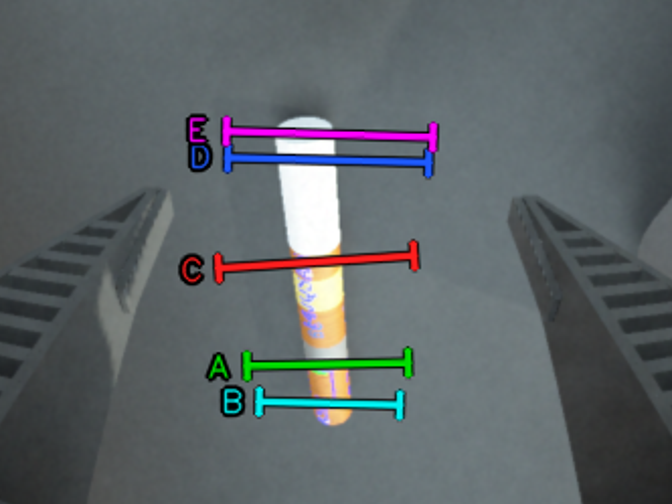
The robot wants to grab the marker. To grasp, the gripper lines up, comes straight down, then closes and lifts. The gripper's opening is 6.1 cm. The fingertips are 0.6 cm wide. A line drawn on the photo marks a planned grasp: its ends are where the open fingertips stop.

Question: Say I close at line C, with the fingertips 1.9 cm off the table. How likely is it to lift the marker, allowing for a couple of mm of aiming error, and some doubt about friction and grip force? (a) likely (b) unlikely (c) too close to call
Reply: b
